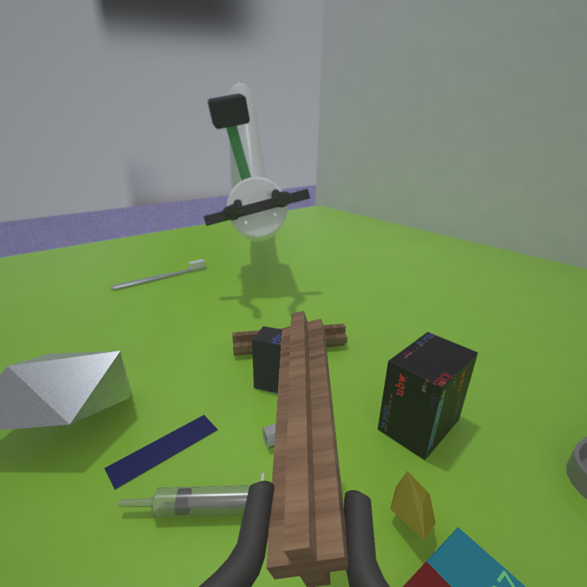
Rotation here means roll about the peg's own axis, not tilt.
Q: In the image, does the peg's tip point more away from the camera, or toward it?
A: Away
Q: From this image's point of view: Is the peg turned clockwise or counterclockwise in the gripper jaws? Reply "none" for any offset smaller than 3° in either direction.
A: Counterclockwise
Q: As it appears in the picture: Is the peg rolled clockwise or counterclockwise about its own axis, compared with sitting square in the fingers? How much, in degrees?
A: Counterclockwise, 18°
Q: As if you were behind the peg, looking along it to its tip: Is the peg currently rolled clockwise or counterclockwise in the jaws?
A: Counterclockwise
